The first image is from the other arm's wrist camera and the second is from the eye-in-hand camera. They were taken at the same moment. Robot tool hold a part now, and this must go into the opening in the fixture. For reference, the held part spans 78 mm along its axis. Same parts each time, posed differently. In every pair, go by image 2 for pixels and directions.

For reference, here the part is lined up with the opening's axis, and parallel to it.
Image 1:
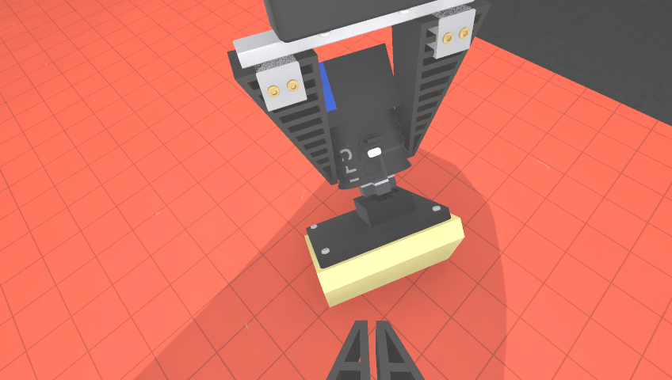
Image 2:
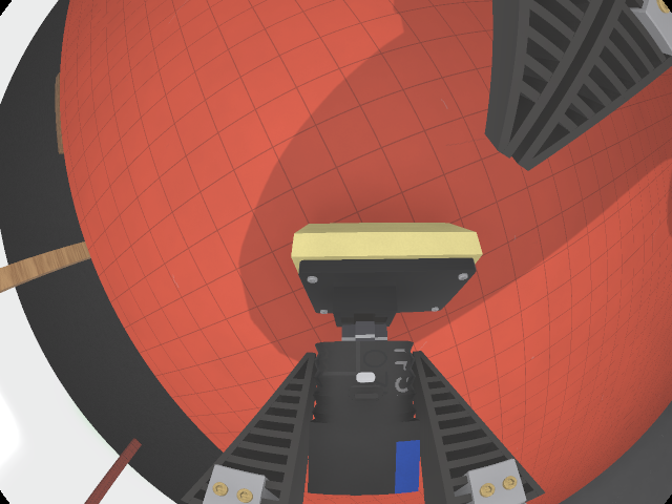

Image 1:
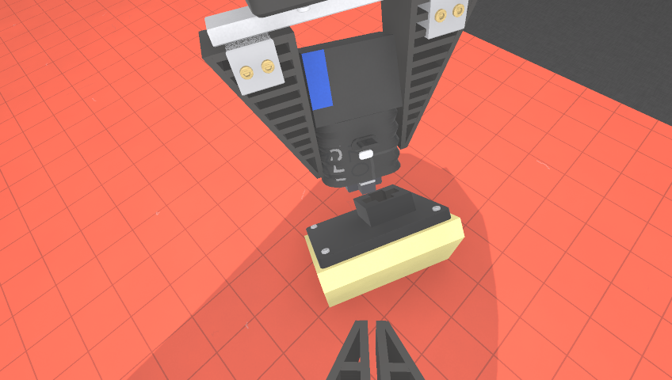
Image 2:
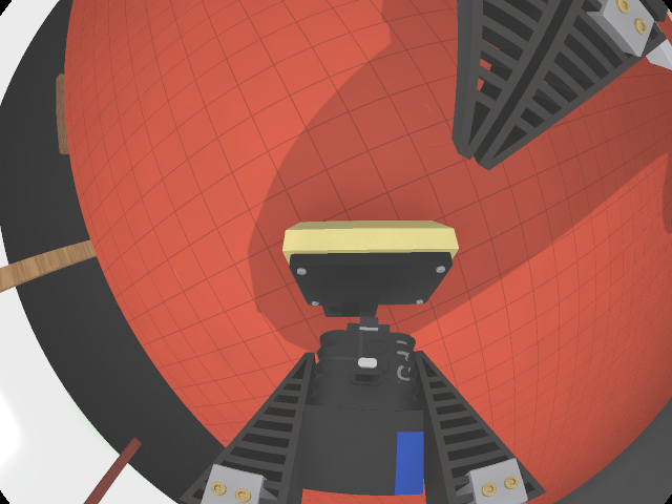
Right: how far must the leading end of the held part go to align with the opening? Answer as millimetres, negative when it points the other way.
-9
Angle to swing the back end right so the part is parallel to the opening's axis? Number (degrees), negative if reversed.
3.6
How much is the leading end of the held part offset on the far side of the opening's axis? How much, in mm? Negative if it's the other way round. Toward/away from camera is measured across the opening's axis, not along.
-2
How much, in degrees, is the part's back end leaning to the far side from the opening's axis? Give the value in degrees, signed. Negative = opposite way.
-18.6
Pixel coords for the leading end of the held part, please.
(368, 328)
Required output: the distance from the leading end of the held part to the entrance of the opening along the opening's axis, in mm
11 mm

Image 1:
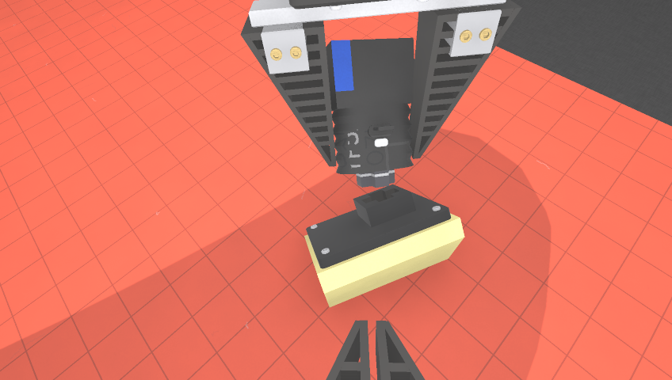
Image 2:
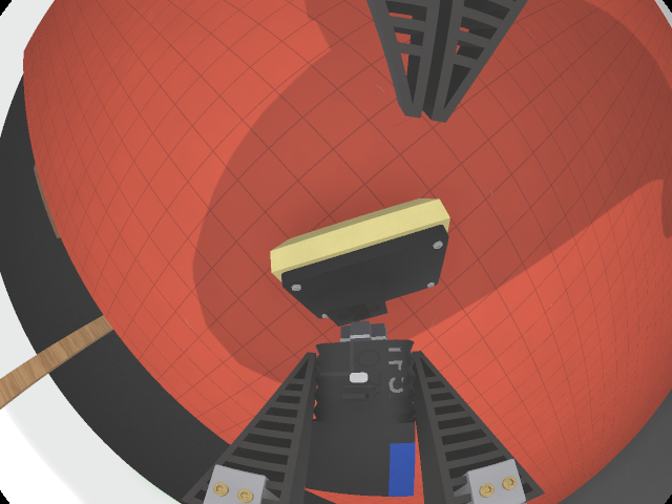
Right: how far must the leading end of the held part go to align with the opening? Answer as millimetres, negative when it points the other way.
-1
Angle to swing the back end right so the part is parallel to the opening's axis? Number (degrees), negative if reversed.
12.3
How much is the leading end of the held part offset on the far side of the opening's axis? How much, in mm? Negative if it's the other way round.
-2
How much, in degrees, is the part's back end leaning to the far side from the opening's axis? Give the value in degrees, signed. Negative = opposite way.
1.0
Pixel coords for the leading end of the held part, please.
(364, 326)
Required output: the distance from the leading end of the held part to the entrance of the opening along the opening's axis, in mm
8 mm

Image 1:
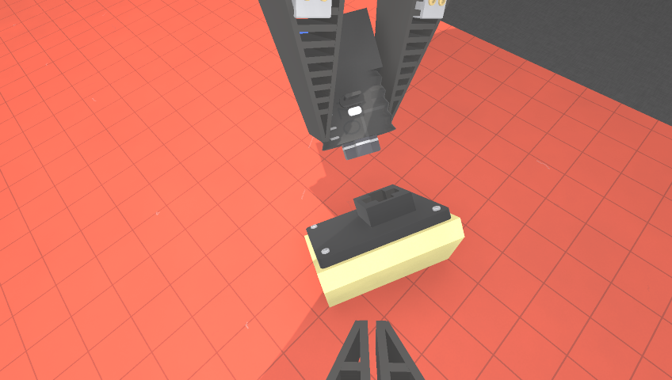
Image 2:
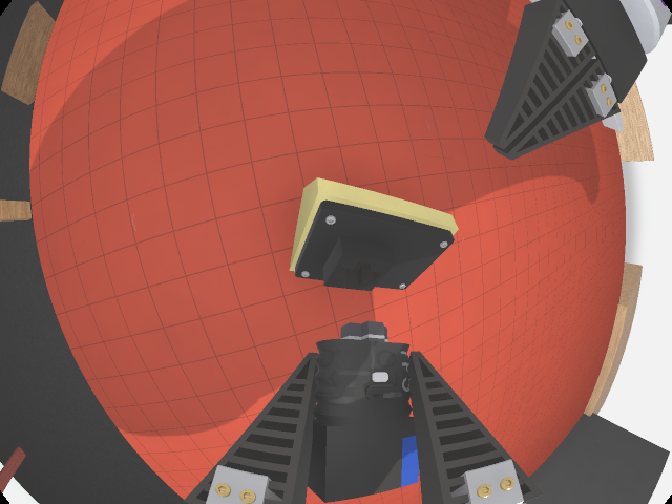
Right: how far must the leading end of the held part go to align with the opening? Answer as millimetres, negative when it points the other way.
1
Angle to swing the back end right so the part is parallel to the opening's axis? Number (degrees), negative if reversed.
6.3
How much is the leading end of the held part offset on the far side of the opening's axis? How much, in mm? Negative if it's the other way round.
5
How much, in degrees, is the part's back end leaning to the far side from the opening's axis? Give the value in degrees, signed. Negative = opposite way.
6.0
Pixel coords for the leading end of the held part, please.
(364, 326)
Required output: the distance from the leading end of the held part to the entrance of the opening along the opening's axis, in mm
26 mm

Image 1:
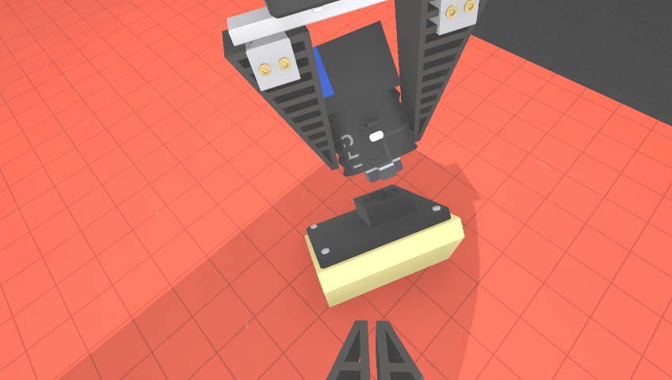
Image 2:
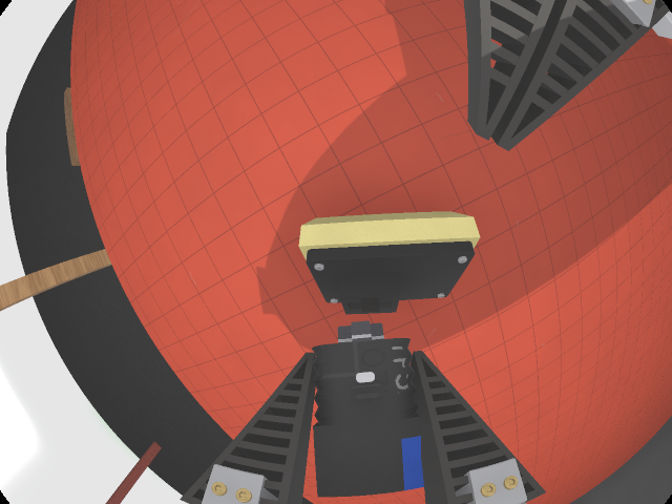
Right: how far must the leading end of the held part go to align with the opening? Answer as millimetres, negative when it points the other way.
5
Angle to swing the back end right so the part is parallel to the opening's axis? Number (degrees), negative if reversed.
-4.5
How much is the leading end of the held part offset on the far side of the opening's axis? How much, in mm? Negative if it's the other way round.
-4
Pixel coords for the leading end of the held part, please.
(359, 326)
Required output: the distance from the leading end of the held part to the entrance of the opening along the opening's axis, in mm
12 mm

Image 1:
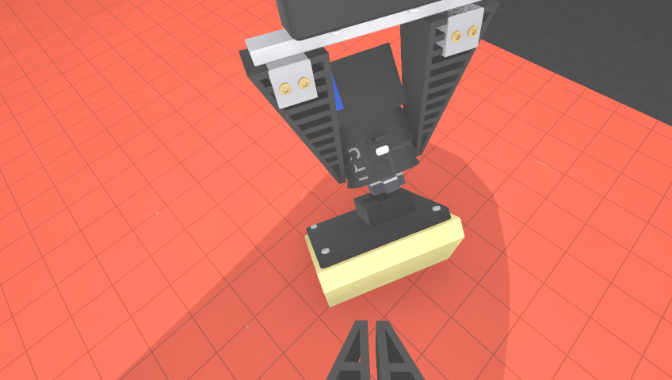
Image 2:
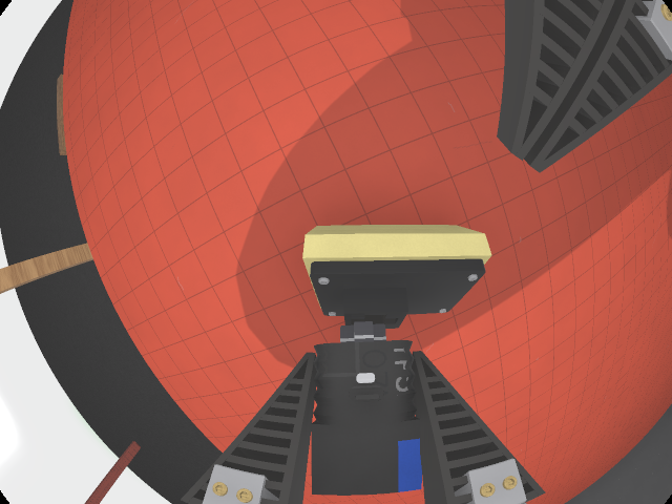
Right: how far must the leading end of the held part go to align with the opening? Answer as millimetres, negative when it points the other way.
6
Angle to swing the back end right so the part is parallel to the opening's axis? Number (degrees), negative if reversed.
-1.6
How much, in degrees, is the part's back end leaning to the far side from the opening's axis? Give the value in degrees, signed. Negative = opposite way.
1.8
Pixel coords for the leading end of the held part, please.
(362, 326)
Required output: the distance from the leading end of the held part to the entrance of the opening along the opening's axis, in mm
2 mm
